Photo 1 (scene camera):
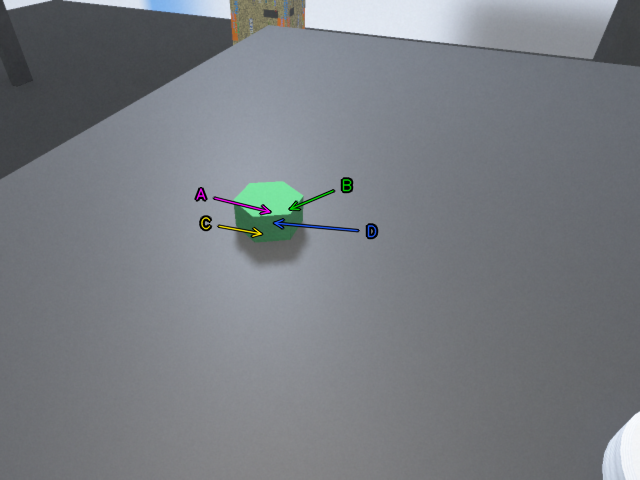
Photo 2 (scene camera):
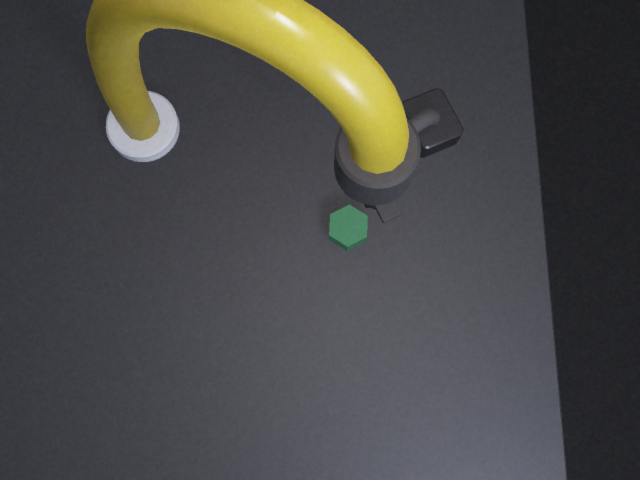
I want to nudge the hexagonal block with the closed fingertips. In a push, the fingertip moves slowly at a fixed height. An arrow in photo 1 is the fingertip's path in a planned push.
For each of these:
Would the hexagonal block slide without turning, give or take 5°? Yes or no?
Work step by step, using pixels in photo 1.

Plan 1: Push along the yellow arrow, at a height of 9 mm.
Center of mass: (269, 210)
Path: (218, 226) to (260, 233)
Looking along the push, its line passes 26 mm right of the center of mass.
Pushing on the right turns it counterclockwise.
Answer: No
